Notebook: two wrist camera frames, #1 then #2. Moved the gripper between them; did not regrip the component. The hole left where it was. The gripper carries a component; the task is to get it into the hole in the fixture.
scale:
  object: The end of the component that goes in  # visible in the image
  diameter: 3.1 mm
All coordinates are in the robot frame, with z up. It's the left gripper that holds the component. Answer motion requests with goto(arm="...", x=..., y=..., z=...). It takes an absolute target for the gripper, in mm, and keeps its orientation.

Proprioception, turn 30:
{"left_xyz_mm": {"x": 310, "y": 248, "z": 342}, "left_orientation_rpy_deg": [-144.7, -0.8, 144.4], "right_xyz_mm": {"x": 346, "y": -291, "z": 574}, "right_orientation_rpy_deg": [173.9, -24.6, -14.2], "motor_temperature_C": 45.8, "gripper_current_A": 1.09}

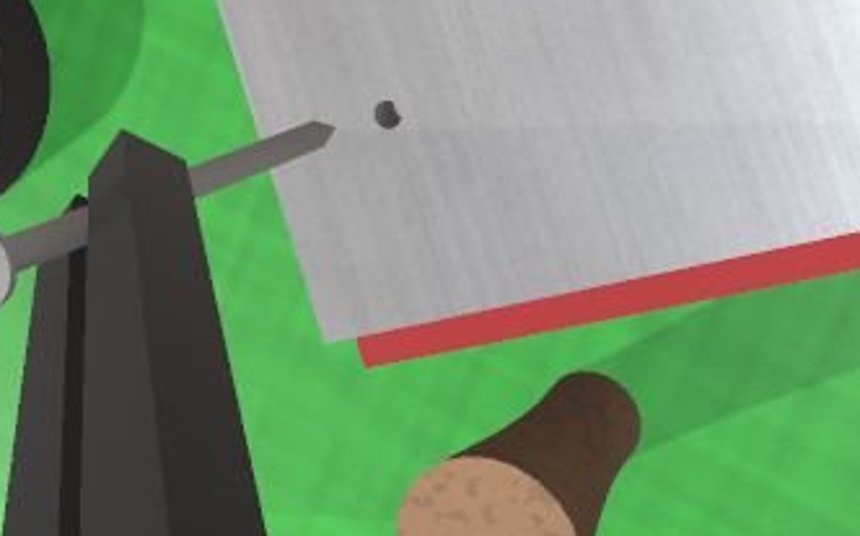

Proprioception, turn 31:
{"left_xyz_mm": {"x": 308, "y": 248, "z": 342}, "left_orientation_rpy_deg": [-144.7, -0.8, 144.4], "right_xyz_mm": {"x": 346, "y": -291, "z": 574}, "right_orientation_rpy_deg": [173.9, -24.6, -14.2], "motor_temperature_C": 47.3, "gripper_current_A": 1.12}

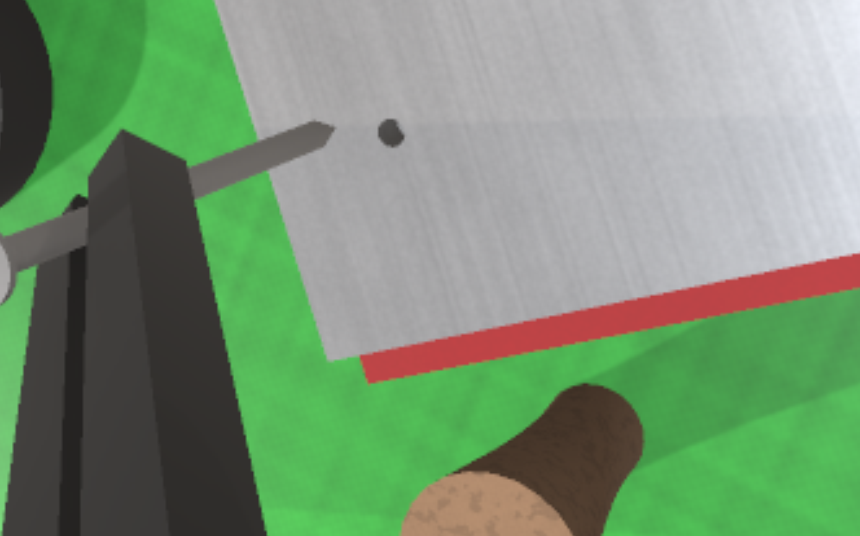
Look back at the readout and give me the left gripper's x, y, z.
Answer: {"x": 308, "y": 248, "z": 342}
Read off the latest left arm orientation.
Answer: [-144.7, -0.8, 144.4]
